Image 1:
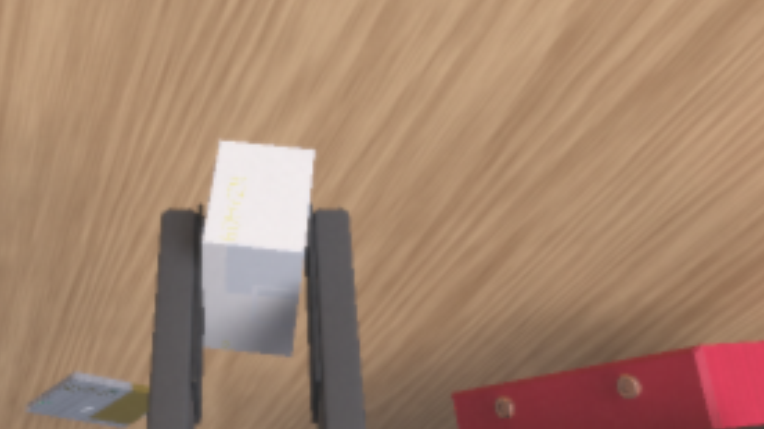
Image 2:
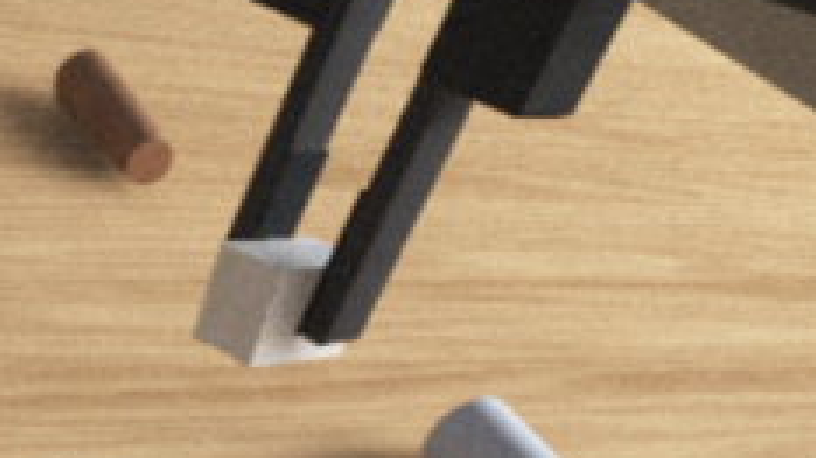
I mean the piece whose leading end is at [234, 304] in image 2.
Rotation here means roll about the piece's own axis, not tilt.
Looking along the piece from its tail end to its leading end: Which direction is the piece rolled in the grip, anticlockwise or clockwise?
Clockwise
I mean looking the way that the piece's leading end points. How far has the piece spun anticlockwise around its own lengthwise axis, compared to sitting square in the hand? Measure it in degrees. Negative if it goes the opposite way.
-6
